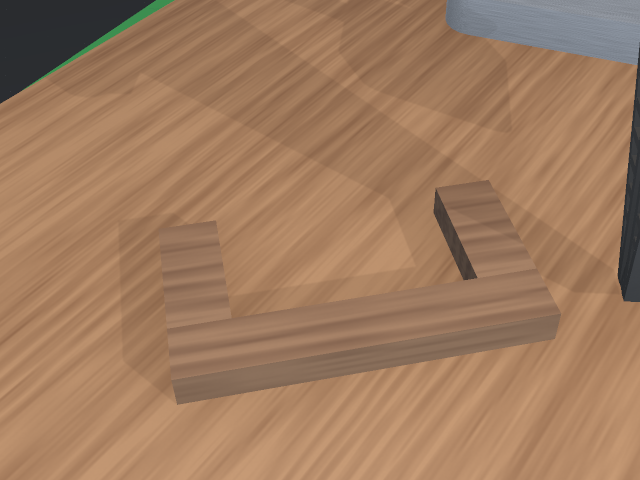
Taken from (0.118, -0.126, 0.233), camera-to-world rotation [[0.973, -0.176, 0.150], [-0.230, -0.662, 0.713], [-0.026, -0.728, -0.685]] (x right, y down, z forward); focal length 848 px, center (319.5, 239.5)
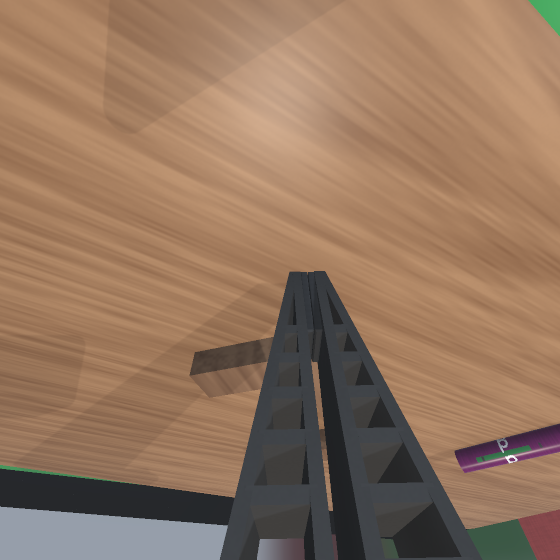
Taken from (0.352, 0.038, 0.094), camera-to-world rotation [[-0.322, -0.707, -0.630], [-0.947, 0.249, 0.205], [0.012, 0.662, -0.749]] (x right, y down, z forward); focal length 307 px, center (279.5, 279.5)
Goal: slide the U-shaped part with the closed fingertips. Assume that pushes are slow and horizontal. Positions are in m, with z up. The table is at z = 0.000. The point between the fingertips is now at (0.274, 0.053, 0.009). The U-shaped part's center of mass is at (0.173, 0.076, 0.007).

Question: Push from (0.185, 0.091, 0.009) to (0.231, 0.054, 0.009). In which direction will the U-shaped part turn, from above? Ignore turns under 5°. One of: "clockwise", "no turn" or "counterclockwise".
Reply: clockwise
